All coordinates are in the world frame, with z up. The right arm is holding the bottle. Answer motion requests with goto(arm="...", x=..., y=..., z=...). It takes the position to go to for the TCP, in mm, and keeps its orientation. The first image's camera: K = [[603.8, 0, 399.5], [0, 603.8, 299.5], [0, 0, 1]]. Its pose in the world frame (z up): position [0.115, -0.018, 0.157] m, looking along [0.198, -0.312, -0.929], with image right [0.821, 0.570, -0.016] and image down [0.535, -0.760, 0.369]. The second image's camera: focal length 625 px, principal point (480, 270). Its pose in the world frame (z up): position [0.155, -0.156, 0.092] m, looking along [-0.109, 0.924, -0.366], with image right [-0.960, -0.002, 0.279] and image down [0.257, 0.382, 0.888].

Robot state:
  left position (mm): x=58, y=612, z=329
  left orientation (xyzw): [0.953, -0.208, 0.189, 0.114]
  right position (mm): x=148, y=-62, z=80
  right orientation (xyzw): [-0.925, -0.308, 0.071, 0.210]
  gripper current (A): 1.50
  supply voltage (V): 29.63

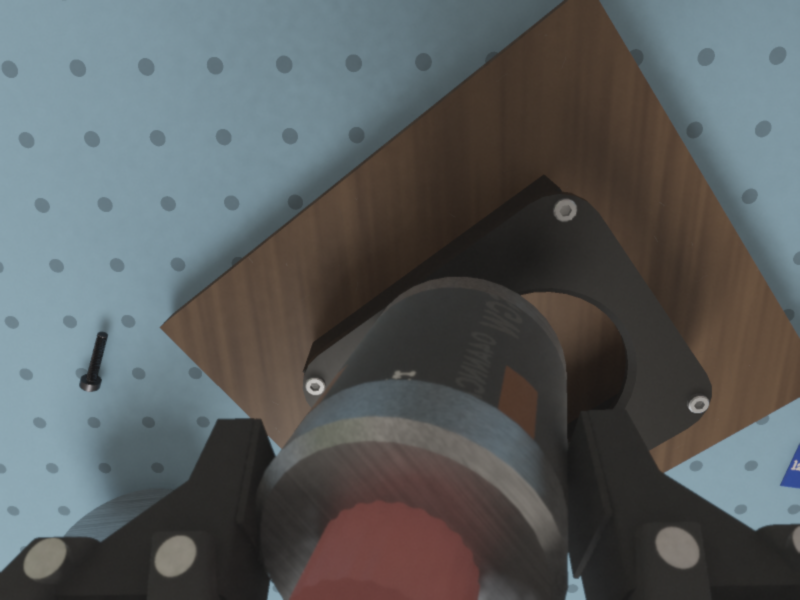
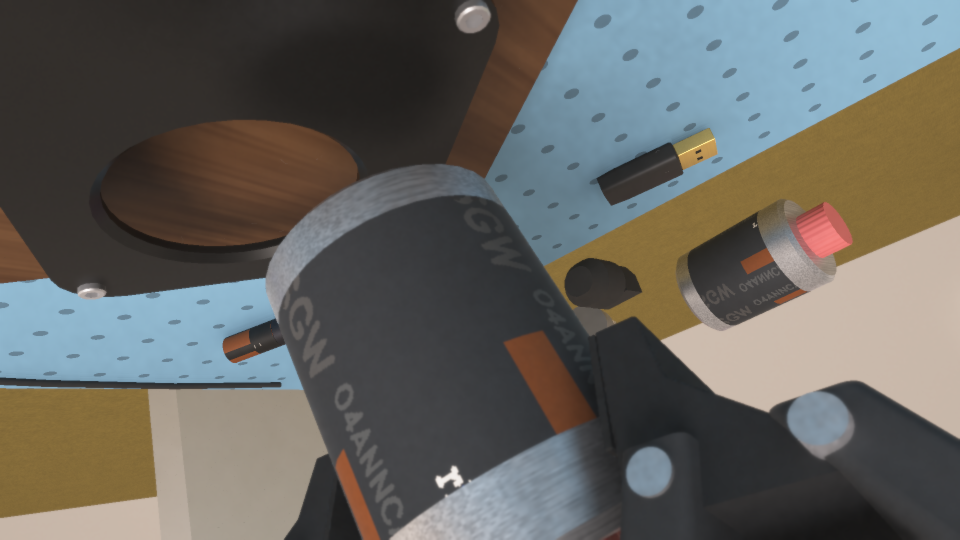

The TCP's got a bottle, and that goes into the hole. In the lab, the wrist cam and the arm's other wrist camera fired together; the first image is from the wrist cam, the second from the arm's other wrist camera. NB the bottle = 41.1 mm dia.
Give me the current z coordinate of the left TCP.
329

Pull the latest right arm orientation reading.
[-0.925, -0.308, 0.071, 0.210]

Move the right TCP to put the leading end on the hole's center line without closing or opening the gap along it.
goto(arm="right", x=171, y=-60, z=80)
